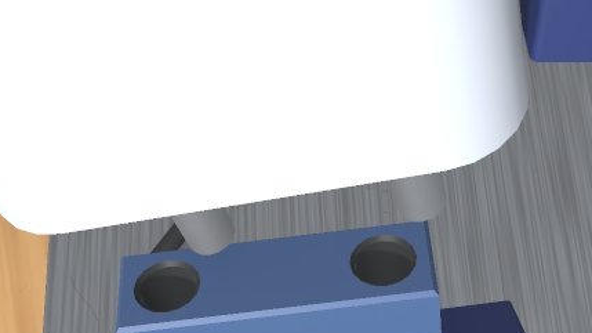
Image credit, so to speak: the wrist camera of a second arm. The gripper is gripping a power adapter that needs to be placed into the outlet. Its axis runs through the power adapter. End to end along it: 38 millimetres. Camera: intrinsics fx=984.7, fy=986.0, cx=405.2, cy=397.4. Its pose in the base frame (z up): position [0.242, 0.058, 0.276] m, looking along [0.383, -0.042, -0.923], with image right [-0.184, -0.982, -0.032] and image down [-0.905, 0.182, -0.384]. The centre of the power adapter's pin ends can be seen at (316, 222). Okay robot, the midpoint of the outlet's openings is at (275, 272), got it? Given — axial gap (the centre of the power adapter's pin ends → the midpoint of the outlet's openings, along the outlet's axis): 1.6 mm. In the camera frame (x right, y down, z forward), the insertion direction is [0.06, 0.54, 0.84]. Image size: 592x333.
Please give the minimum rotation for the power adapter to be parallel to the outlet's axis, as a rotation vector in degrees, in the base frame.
[8, 2, -1]
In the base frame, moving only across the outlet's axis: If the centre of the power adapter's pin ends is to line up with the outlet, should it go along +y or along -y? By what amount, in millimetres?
4.3 mm +y
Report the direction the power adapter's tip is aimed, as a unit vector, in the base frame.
[-0.14, -0.14, -0.98]
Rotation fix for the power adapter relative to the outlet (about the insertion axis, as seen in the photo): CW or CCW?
CCW
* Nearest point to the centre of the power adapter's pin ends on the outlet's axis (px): (271, 260)
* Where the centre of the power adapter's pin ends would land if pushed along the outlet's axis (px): (318, 234)
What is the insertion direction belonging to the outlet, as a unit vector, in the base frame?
[-0.18, 0.00, -0.98]
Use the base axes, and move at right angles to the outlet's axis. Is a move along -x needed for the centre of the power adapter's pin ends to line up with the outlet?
Yes
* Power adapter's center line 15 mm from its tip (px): (262, 95)
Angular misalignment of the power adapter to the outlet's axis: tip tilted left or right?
Right
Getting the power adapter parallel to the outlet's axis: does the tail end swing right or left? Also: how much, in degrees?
8° right
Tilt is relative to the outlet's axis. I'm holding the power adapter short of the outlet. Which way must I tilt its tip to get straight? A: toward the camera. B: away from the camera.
A
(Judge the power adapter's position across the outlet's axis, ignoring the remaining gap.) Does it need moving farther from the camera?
No.
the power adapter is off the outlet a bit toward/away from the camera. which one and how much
away, 3.2 mm
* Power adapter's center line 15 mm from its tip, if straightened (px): (288, 84)
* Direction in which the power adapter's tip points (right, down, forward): [0.19, 0.48, 0.86]
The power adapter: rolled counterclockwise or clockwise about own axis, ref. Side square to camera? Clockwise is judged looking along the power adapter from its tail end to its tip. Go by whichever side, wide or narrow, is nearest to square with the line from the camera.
Clockwise
